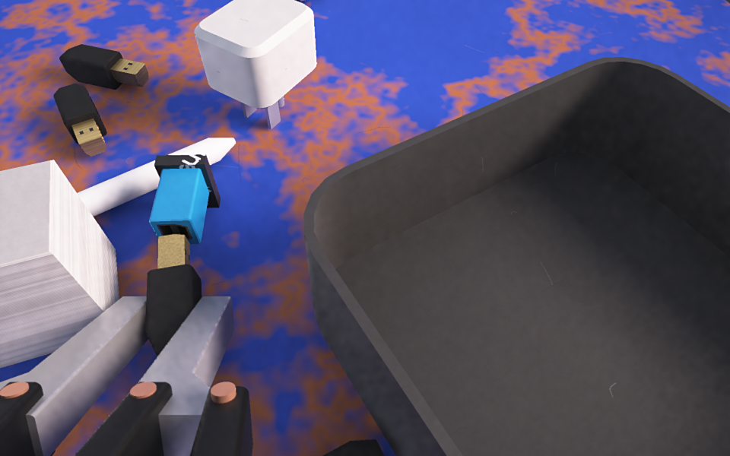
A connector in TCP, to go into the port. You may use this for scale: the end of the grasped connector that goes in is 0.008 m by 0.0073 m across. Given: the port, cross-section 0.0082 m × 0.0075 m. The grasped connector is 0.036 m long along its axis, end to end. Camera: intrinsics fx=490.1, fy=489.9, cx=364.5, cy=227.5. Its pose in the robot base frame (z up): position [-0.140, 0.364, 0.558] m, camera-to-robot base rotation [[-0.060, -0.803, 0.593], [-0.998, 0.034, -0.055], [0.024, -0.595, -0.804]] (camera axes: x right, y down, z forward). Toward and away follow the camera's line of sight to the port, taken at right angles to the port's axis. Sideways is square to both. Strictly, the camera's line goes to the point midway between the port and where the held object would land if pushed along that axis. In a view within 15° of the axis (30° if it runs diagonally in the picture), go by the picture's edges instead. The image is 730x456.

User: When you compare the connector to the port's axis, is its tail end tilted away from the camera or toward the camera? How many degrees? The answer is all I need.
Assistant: Away, 2 deg
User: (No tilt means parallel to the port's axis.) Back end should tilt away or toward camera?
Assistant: toward
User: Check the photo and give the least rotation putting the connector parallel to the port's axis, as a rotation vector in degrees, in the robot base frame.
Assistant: [0, 6, -8]
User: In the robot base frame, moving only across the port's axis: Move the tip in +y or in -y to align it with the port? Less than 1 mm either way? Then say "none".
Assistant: none
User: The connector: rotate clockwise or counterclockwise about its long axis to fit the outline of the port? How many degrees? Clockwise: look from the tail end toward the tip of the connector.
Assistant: Clockwise, 1 deg
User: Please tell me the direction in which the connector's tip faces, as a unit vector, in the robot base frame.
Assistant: [0.99, 0.14, 0.10]
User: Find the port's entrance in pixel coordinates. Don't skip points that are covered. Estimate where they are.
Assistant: (175, 233)
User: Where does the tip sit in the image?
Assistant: (175, 240)
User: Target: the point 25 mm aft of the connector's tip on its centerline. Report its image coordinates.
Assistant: (175, 316)
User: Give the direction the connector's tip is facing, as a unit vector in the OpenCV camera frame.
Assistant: [-0.19, -0.85, 0.50]
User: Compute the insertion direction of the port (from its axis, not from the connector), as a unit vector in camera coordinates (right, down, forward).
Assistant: [-0.06, -0.80, 0.59]
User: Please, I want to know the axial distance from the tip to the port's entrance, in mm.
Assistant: 2.2 mm
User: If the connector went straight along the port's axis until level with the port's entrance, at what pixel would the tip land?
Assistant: (176, 234)
